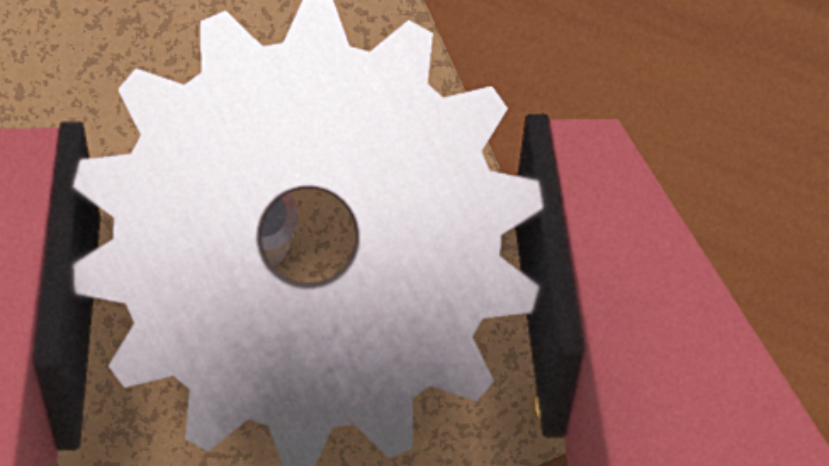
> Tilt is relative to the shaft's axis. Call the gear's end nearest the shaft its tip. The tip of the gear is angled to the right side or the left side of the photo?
It is angled to the right side.
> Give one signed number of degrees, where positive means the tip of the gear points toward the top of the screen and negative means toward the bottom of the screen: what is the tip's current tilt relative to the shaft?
8
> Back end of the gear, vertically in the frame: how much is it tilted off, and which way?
8°, down
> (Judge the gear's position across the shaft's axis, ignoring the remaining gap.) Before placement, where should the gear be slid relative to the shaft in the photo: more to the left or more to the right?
It should be slid more to the left.
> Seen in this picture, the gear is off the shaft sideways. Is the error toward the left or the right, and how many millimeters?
Toward the right, 4 mm
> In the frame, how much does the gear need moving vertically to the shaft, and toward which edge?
4 mm, toward the top edge
